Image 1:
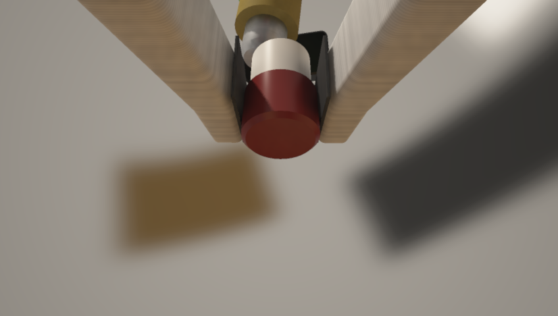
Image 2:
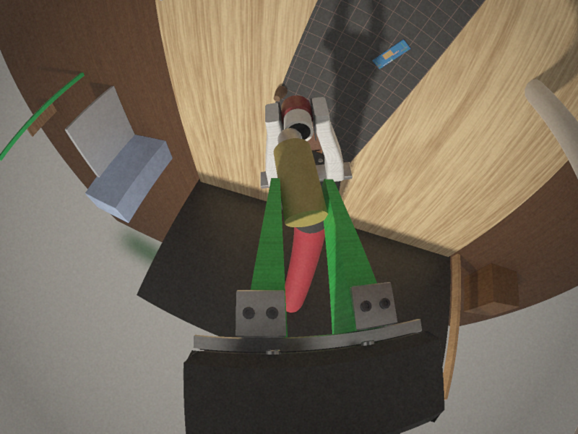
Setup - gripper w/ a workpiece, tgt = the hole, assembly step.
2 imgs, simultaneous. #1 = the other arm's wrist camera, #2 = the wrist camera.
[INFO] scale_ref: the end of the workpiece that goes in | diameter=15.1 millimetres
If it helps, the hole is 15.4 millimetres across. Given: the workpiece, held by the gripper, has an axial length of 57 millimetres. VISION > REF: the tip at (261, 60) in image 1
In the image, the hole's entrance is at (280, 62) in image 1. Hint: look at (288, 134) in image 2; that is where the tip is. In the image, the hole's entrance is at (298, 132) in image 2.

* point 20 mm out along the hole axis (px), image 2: (301, 153)
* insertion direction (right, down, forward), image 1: [-0.01, 0.84, -0.54]
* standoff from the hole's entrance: 3.6 mm
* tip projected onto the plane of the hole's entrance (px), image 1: (261, 67)
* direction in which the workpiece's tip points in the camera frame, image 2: [-0.15, -0.91, 0.38]

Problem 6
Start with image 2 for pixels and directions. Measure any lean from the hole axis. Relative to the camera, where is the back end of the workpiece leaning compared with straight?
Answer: Away from the camera

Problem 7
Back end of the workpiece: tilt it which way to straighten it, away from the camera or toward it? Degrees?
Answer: Toward the camera, 10°
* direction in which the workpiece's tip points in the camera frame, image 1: [-0.11, 0.92, -0.38]
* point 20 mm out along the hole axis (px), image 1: (281, 24)

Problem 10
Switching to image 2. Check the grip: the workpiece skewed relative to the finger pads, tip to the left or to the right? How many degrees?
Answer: left, 7°

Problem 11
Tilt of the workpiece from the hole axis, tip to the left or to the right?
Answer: left

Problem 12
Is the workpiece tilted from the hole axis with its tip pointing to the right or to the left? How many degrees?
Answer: left, 7°

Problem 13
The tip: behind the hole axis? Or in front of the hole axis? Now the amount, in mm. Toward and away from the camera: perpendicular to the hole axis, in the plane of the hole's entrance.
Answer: in front, 1.6 mm
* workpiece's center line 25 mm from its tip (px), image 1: (270, 5)
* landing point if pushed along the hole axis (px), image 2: (288, 131)

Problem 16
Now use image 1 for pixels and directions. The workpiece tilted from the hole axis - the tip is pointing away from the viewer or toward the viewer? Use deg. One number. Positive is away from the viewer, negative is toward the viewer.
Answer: 10

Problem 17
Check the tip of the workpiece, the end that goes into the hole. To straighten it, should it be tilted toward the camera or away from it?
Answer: Toward the camera
